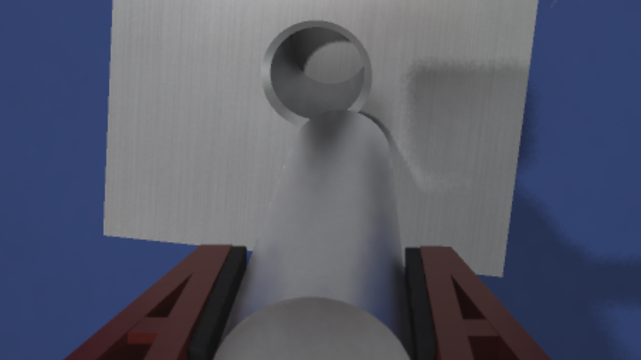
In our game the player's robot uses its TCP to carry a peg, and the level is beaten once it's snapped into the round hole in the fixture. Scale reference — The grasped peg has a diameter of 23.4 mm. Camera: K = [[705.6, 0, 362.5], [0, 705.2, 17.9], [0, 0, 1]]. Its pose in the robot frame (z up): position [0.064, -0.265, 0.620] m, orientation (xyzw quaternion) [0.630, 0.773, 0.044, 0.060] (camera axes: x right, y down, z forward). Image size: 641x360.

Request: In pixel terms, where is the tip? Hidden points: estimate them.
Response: [340, 159]
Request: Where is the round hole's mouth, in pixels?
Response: [316, 75]
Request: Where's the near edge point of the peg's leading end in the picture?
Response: [355, 111]
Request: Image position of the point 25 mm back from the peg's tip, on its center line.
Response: [335, 198]
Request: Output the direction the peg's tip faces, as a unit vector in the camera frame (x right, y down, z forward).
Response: [0.00, -0.11, 0.99]
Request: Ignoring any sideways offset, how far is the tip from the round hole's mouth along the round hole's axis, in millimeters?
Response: Hard to tell when looking along the axis: about 0 to 19 mm. A look from the side would help.
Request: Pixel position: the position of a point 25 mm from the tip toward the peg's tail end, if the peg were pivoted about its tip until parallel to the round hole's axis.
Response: [331, 202]
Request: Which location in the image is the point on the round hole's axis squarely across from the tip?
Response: [310, 88]
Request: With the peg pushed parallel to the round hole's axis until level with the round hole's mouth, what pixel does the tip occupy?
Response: [344, 140]
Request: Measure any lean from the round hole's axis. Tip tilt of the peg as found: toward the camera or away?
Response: As found, the tip is tilted 2° away from the camera.
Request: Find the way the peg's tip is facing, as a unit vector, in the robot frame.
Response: [0.04, -0.02, -1.00]
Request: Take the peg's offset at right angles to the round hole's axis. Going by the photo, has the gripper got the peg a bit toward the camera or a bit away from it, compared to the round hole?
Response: A bit away from the camera, 13.9 mm.
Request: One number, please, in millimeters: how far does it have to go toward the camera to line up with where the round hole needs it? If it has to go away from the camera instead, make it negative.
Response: +13.9 mm
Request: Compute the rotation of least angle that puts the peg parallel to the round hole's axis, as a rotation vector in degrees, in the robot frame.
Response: [1, 2, 0]
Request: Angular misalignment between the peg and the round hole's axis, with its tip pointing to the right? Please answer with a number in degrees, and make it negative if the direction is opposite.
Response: -1
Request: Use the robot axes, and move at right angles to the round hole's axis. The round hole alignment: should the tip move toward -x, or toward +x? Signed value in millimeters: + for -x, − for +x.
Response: 14.9
